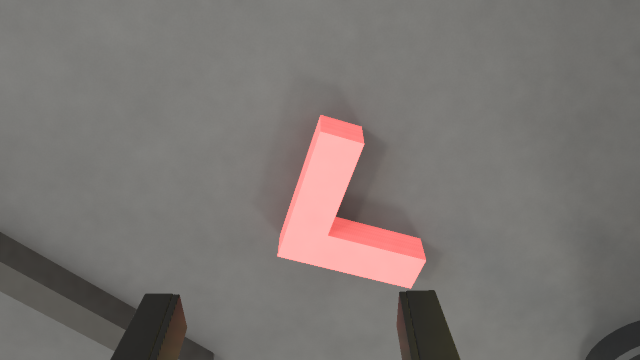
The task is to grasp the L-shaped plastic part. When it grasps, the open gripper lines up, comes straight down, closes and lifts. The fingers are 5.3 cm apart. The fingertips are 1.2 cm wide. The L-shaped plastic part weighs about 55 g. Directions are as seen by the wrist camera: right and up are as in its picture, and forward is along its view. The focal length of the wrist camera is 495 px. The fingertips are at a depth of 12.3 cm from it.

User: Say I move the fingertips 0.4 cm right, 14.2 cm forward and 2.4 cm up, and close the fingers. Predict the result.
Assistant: It's held firmly, and lifts cleanly.
